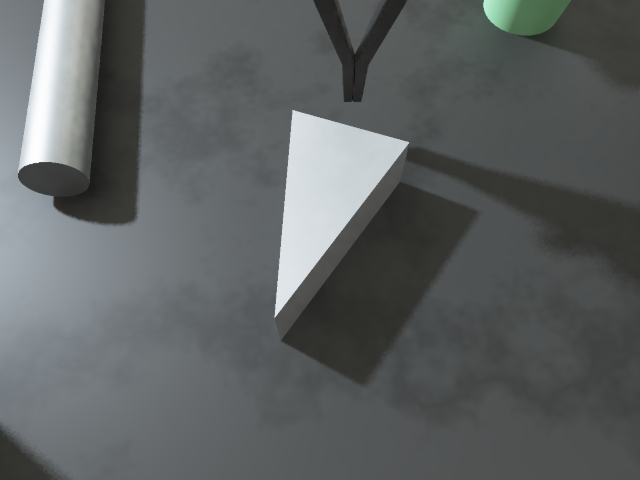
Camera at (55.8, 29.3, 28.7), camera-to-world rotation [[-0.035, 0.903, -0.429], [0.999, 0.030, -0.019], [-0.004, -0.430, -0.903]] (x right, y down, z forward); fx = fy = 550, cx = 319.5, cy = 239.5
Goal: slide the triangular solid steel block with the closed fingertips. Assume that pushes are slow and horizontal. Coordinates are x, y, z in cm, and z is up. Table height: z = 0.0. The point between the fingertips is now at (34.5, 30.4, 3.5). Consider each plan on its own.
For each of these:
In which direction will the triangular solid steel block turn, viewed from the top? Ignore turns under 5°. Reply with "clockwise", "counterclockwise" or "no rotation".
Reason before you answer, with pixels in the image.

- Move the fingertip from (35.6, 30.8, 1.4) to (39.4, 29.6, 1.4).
Center of mass: (327, 202)
Path: (357, 132) to (337, 185)
Looking along the push, its line passes 0.1 cm left of the center of mass.
That leaves almost no lever to turn it.
Answer: no rotation

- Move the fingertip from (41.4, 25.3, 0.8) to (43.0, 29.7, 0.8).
Center of mass: (327, 202)
Path: (259, 219) to (336, 247)
Looking along the push, its line passes 1.8 cm right of the center of mass.
Pushing on the right turns it counterclockwise.
Answer: counterclockwise

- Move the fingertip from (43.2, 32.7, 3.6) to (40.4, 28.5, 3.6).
Center of mass: (327, 202)
Path: (397, 229) to (315, 180)
The line of the push goes through the center of mass.
That leaves almost no lever to turn it.
Answer: no rotation

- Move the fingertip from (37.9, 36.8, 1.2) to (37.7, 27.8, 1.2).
Center of mass: (327, 202)
Path: (459, 169) to (306, 163)
Looking along the push, its line passes 3.0 cm right of the center of mass.
Pushing on the right turns it counterclockwise.
Answer: counterclockwise

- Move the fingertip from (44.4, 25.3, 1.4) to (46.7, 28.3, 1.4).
Center of mass: (327, 202)
Path: (254, 264) to (309, 307)
Looking along the push, its line passes 5.2 cm right of the center of mass.
Pushing on the right turns it counterclockwise.
Answer: counterclockwise

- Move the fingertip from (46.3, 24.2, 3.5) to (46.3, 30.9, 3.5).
Center of mass: (327, 202)
Path: (225, 281) to (361, 287)
Looking along the push, its line passes 5.5 cm right of the center of mass.
Pushing on the right turns it counterclockwise.
Answer: counterclockwise
